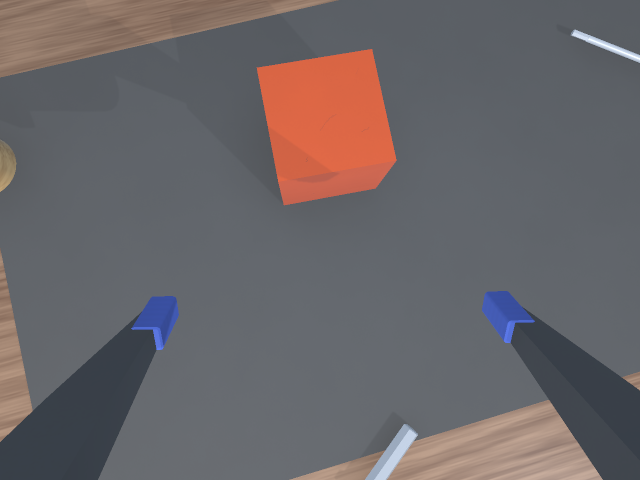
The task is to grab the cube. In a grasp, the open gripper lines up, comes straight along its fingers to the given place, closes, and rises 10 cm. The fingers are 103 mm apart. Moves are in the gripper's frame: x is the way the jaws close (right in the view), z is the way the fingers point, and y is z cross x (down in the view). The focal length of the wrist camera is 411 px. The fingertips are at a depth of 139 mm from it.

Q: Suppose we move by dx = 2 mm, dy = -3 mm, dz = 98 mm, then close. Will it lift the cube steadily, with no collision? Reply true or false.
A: false

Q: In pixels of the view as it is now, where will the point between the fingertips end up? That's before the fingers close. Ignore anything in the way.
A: (324, 202)

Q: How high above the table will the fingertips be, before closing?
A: 18 mm
